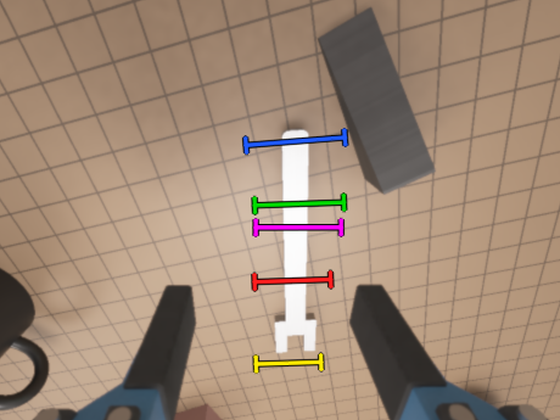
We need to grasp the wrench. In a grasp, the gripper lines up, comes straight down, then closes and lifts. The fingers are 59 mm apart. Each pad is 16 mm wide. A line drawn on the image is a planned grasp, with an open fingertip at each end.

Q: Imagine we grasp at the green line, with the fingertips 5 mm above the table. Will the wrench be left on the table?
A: No
